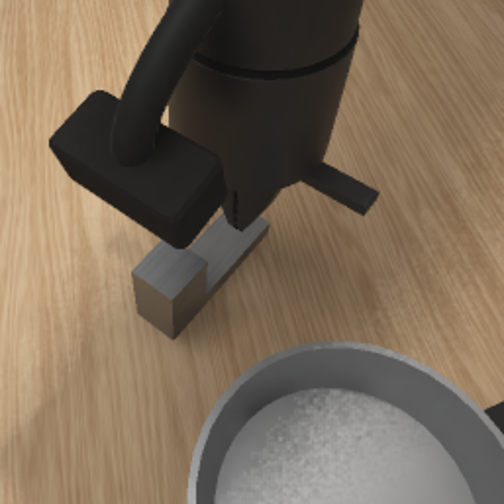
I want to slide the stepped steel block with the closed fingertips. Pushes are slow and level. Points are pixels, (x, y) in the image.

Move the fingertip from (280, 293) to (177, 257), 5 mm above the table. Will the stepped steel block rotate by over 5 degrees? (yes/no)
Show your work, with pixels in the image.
In the image, it goes mostly left.
The center of mass is at (189, 274). Projected to the push's height, it's at (189, 285).
The push's line passes above the center of mass.
Pushing left, above the center of mass, turns it counterclockwise.
Answer: yes
